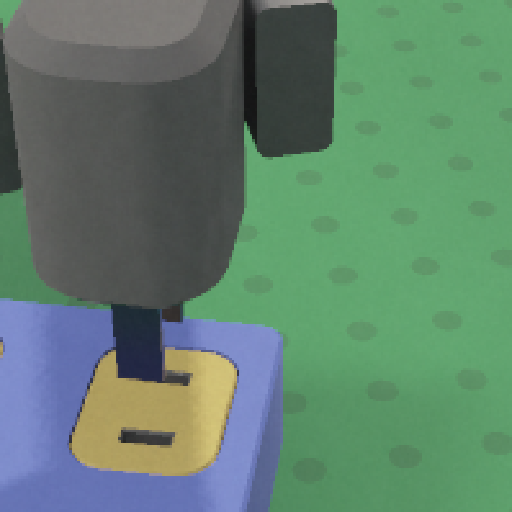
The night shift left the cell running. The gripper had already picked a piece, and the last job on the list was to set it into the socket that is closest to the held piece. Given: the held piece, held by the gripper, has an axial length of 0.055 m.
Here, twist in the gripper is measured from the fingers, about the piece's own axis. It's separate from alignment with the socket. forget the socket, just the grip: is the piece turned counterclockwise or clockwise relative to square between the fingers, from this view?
clockwise
